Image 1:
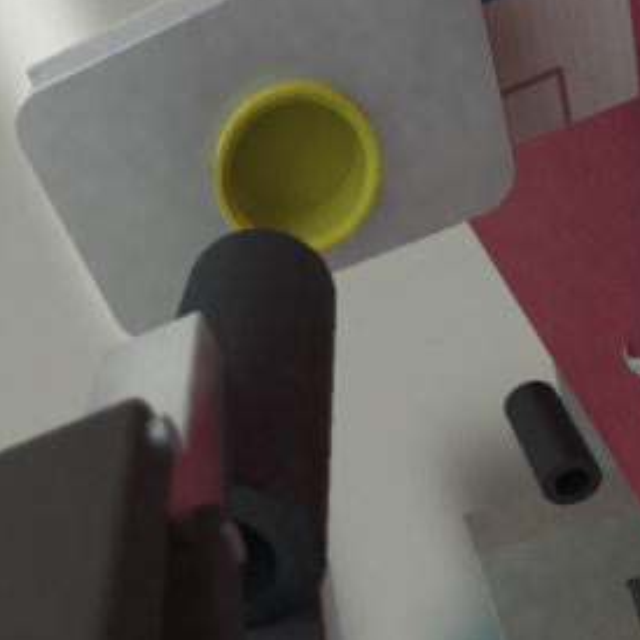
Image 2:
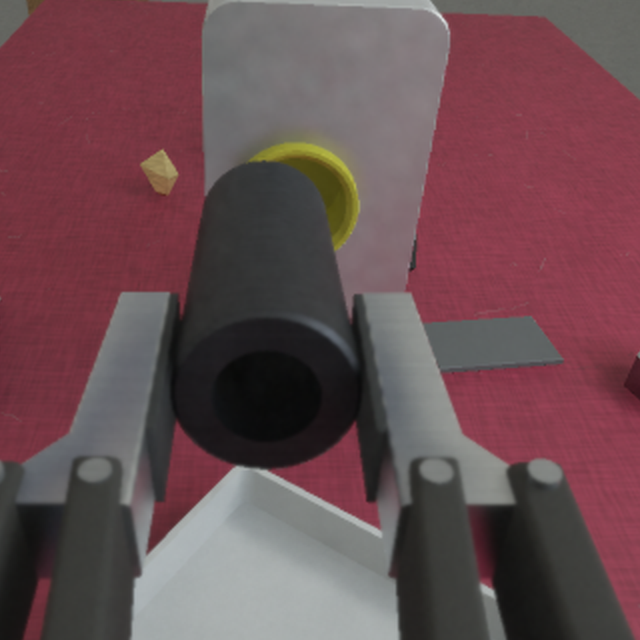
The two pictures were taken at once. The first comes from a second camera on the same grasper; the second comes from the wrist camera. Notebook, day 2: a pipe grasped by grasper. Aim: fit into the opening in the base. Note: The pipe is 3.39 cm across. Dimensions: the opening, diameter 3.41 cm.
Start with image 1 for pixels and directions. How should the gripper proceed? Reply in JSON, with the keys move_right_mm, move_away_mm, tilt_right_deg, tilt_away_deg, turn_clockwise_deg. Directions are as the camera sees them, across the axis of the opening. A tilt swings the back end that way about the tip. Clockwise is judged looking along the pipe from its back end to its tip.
{"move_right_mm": 12.7, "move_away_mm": -13.7, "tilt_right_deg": 7, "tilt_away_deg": -2, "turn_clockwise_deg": 0}
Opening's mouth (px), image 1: (298, 176)
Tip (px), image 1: (260, 301)
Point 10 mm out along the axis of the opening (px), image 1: (301, 190)
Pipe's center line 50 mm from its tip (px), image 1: (237, 431)
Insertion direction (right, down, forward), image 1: [-0.01, -0.61, 0.79]
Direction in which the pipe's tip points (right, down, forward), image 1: [0.11, -0.65, 0.75]
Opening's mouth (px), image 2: (294, 210)
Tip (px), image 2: (263, 222)
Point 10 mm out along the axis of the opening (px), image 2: (295, 225)
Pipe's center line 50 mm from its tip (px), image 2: (265, 308)
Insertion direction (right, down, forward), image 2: [-0.01, -0.62, 0.78]
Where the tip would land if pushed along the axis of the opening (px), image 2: (263, 164)
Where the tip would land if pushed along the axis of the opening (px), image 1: (256, 238)
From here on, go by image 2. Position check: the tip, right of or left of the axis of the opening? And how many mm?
Left, 9.1 mm
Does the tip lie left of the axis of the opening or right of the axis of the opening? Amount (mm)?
Left, 9.1 mm
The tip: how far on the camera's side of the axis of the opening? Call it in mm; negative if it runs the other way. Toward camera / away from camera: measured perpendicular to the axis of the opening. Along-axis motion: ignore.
16.3
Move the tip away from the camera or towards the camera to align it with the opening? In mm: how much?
Away, 16.3 mm
